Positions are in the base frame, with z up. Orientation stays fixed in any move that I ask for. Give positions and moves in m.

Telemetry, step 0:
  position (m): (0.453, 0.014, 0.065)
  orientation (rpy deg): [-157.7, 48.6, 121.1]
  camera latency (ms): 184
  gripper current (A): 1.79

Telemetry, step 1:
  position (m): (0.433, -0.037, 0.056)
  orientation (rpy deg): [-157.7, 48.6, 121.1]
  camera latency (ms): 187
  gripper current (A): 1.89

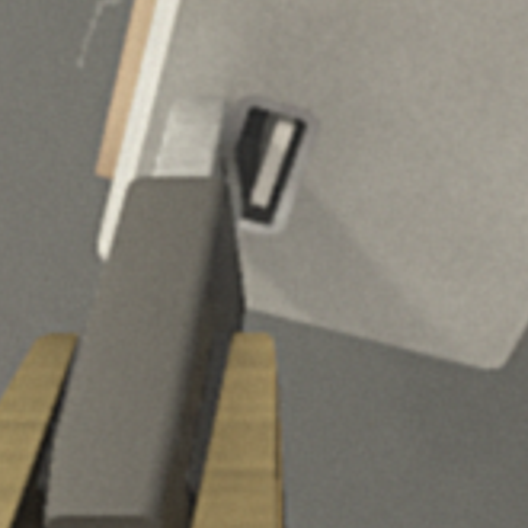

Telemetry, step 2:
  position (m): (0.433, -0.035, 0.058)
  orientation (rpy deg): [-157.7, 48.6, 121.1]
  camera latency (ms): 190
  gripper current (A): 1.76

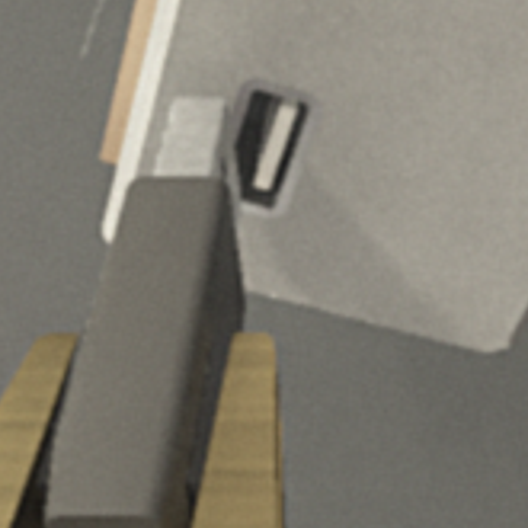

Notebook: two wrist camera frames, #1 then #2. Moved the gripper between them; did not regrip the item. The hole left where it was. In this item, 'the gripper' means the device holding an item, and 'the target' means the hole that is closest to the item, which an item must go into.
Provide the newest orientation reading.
[-157.7, 48.6, 121.1]
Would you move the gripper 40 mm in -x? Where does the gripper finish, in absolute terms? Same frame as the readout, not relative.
(0.393, -0.035, 0.058)
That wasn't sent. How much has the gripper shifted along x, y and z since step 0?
(-0.020, -0.049, -0.007)
